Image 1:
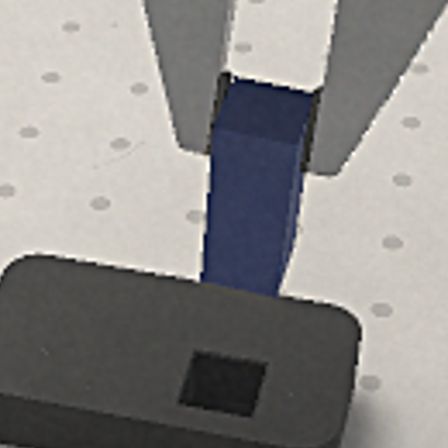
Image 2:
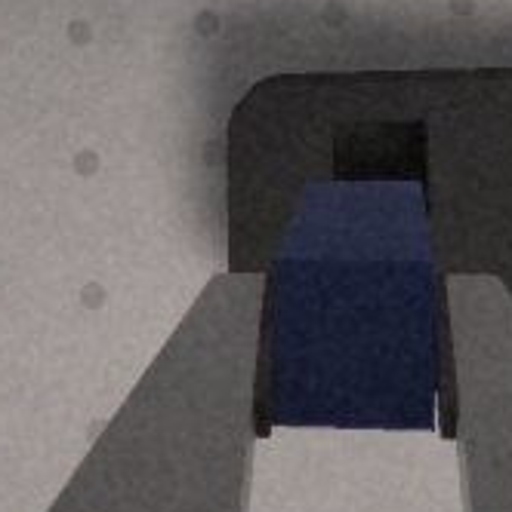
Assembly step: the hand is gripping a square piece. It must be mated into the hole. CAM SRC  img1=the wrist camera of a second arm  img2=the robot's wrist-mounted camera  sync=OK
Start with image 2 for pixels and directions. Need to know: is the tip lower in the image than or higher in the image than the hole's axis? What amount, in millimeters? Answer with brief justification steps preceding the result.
Tip at [364, 239], hole at [379, 169]
Gap along the axis ≈ 31.2 mm
Pushed straight in, it lands at [362, 183]
Its miss has a component of 14.2 px down in the image
Scale that way ≈ 6.29 px/mm
Offset = 14.2 / 6.29 = 2.3 mm
Answer: 2.3 mm lower

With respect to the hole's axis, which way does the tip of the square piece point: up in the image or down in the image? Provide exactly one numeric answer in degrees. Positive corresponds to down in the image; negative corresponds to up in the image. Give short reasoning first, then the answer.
Tip at [364, 239]
30 mm back along its center line: [355, 319]
If it were straight, that would be at [367, 328]
The difference has a component of 9.1 px up in the image
At about 10.48 px/mm, that's 9.1 / 10.48 = 0.9 mm
Its back end leans asin(0.9 / 30) = 2° that way, so its tip points down in the image
Answer: 2

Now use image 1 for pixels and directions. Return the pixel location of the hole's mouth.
[223, 383]

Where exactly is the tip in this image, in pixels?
[247, 263]

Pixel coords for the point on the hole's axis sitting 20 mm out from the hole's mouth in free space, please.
[227, 311]

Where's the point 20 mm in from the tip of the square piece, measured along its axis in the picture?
[257, 182]

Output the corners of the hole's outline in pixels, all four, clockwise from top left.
[195, 351], [267, 364], [252, 416], [178, 402]

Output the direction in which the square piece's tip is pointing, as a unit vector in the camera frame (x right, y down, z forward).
[-0.03, 0.63, 0.78]

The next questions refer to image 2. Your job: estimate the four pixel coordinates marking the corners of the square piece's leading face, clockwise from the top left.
[307, 180], [421, 181], [422, 300], [307, 298]

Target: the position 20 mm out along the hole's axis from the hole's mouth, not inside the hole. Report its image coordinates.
[383, 200]

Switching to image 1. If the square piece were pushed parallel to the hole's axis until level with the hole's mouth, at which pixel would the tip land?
[239, 378]

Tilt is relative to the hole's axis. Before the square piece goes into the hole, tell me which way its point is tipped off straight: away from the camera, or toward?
Away

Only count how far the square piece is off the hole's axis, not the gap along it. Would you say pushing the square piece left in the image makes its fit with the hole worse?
No
